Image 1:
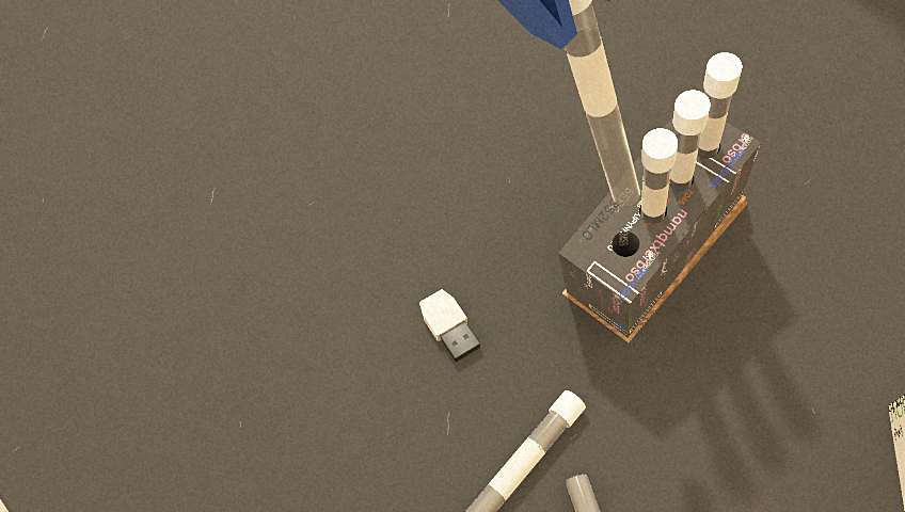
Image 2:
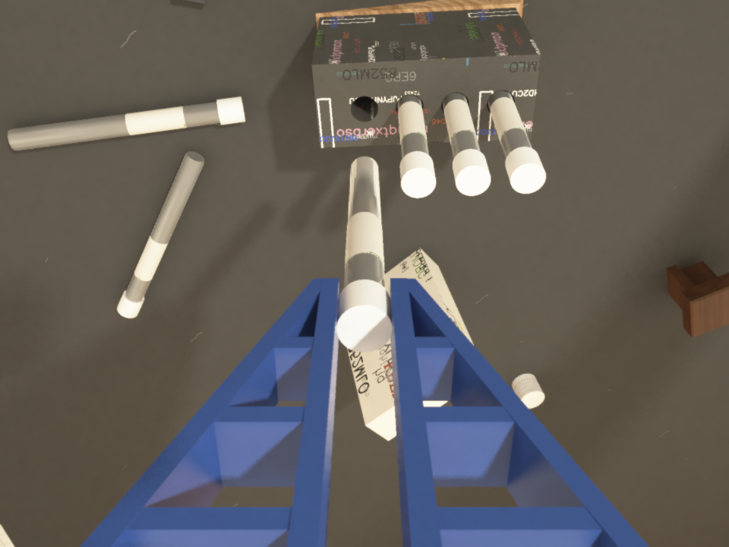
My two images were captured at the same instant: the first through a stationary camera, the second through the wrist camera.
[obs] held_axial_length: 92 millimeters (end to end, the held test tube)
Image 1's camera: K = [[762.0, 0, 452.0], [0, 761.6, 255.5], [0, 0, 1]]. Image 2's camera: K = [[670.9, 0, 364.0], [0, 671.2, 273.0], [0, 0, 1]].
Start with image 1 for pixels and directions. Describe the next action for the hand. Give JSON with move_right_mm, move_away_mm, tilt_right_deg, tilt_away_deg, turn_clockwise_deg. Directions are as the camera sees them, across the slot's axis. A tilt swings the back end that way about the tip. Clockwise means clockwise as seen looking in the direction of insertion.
{"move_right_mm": 0.0, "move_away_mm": -0.1, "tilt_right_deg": 9, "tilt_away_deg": -7, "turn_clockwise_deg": 0}
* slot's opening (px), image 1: [625, 244]
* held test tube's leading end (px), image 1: [626, 195]
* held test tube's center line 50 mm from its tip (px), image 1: [597, 92]
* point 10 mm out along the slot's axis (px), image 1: [625, 233]
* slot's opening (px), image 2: [364, 109]
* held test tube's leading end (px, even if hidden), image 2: [364, 168]
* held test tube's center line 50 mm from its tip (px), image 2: [364, 235]
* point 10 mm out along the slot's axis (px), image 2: [364, 122]
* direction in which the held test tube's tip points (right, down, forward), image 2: [0.00, -0.46, 0.89]
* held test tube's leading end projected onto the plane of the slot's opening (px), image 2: [364, 108]
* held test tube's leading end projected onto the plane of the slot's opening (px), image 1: [625, 243]
